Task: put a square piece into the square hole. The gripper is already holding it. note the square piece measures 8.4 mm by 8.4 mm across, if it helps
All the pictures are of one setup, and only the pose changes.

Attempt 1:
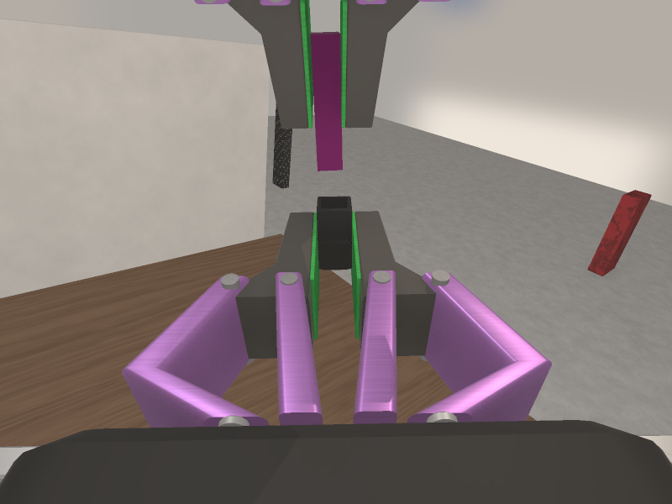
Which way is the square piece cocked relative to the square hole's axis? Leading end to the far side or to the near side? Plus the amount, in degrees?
far side, 1.6 degrees
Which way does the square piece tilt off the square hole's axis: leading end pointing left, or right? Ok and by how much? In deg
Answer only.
right, 0.6 degrees
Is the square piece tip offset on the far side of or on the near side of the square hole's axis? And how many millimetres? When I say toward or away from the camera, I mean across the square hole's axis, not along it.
far side, 11 mm
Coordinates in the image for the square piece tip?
(329, 166)
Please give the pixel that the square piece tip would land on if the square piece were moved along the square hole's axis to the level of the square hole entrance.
(330, 189)

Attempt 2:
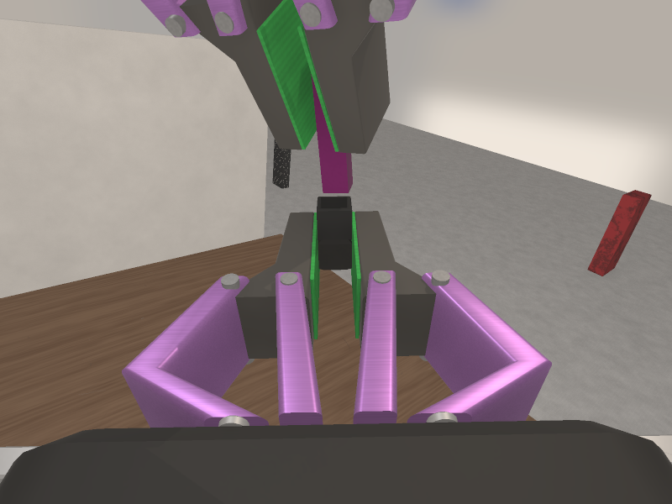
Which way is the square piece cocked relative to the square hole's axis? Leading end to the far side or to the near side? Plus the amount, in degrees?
far side, 0.1 degrees
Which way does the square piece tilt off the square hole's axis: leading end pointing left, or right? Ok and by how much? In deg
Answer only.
right, 3.5 degrees
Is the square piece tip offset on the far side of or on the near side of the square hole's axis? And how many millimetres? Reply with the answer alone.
far side, 1 mm
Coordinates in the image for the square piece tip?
(338, 188)
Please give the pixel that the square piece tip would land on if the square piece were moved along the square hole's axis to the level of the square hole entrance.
(338, 201)

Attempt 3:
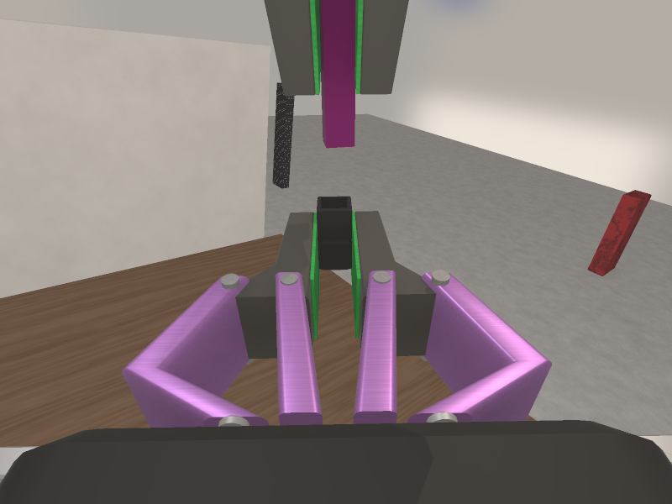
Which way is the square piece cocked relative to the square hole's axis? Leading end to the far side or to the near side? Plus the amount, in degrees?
0.0 degrees
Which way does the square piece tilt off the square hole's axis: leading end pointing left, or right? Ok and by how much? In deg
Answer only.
0.0 degrees
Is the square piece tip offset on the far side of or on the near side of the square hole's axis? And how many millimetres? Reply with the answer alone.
near side, 3 mm
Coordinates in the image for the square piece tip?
(338, 143)
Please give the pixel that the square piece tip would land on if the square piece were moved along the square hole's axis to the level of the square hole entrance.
(339, 206)

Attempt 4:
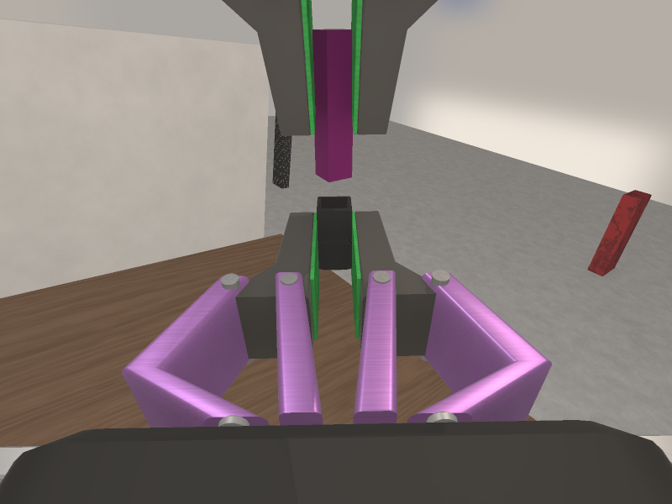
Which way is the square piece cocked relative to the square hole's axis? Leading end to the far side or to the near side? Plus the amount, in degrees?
far side, 0.2 degrees
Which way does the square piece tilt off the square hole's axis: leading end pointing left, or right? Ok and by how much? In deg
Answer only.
left, 0.5 degrees
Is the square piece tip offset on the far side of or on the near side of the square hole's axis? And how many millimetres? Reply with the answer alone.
near side, 2 mm
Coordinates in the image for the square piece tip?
(333, 175)
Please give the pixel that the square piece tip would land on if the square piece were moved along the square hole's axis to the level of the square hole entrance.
(334, 204)
